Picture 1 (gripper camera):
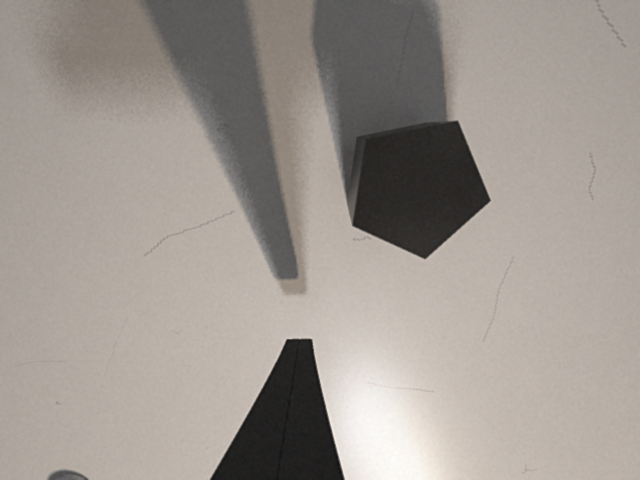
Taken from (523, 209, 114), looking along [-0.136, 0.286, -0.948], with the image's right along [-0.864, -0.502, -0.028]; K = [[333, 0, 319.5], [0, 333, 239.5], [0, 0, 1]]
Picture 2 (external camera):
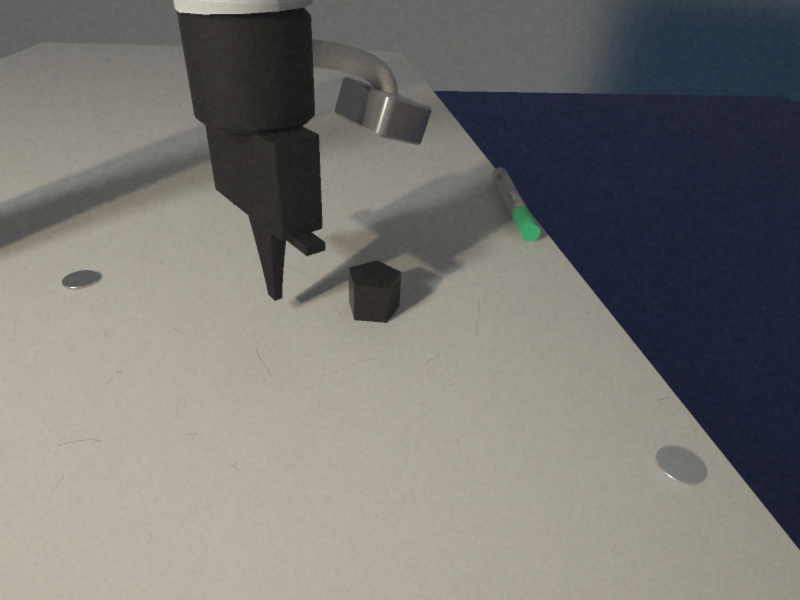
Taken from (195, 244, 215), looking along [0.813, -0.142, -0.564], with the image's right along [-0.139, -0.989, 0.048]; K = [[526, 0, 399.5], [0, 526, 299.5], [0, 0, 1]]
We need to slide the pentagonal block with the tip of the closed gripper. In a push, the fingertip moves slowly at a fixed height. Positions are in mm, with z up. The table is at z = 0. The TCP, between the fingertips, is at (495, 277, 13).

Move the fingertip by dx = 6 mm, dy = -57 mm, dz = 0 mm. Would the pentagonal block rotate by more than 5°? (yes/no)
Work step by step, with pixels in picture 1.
The push goes from (299, 344) to (372, 199).
In picture 1, it goes mostly up.
The center of mass is at (405, 183).
The push's line passes left of the center of mass.
Pushing up, left of the center of mass, turns it clockwise.
Answer: yes
